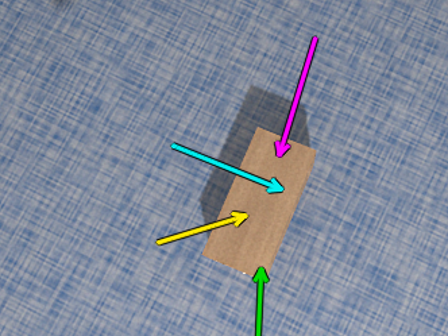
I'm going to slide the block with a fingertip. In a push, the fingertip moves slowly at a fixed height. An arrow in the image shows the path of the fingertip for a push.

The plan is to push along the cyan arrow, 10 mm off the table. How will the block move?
It slides, and turns clockwise by about 45° (seen from above).
